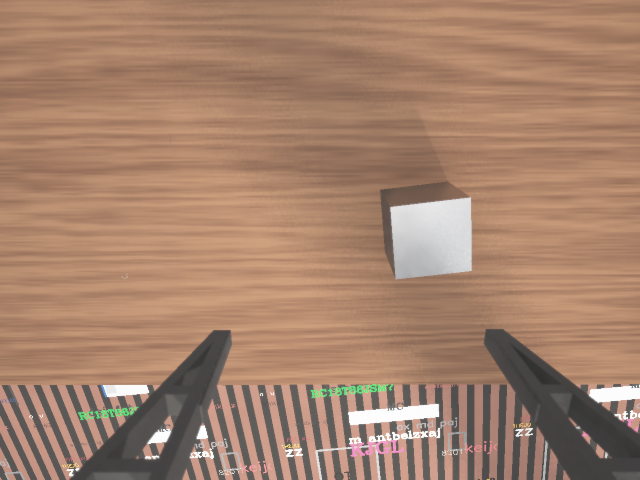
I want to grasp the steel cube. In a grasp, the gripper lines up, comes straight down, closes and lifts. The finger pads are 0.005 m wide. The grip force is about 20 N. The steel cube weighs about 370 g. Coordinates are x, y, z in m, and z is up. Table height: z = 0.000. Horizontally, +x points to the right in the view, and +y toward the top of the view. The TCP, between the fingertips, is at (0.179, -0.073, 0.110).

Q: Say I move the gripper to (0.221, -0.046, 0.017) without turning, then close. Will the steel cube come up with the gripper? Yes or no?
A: No
